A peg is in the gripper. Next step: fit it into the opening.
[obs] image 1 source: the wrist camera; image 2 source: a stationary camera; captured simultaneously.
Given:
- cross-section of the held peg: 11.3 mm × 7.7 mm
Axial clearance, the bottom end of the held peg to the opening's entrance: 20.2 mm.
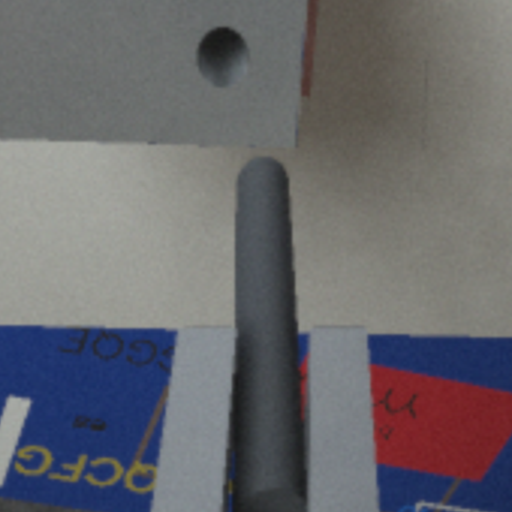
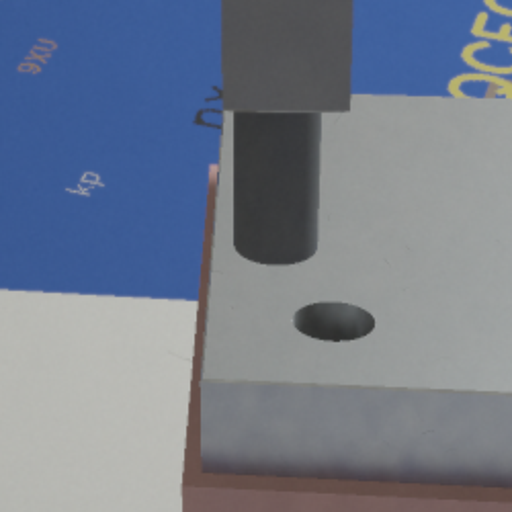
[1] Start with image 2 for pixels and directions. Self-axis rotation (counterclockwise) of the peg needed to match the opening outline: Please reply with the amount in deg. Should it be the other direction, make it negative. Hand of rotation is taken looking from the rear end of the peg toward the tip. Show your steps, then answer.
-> Across its tip, its midline runs from (234, 244) to (317, 246)
Matched to the opening, that would run from (234, 243) to (317, 246)
So it's rolled about 1° counterclockwise
Answer: -1

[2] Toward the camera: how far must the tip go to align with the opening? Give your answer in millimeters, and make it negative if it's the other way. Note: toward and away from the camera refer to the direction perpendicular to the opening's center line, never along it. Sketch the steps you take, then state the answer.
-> Image 2: tip at (275, 245), opening at (333, 321)
Image 1: tip at (262, 186), opening at (222, 57)
Let g be the gap along the axis, d the offset away from image 2's camera, and s the offset to the right in image 2
s ≈ -8.3 mm
In image 2 it looks 9.7 mm out along the axis: 0.74 g + 0.68 d + 0.01 s = 9.7
In image 1 it looks 8.1 mm across the axis (right is positive): -1.0 d - 0.08 s = 8.1
Solving: g = 20.1 mm, d = -7.4 mm
Answer: -7.4

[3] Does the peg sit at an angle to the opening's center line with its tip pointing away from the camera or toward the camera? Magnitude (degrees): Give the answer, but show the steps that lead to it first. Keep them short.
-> If it were straight, the peg would be seen about 50° from end-on
It's seen about 46° from end-on
Its rear end leans 50 - 46 = 4° toward the camera, so its tip points away from the camera
Answer: Away, 4°

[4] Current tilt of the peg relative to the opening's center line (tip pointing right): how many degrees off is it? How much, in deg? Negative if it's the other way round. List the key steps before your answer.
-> Tip at (275, 245)
20 mm back along its center line: (277, 131)
If it were straight, that would be at (277, 126)
The difference has a component of 0.3 px right
At about 7.77 px/mm, that's 0.3 / 7.77 = 0.0 mm
Its rear end leans asin(0.0 / 20) = 0° that way
Answer: 0
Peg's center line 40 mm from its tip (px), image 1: (269, 444)
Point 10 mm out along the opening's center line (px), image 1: (217, 96)
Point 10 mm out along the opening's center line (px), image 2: (335, 268)
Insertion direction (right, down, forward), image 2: [0.04, 0.85, 0.53]
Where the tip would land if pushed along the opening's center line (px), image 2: (274, 355)
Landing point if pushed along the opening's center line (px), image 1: (267, 100)

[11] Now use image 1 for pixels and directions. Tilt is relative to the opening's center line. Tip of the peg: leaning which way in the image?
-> Left

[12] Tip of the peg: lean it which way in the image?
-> Right
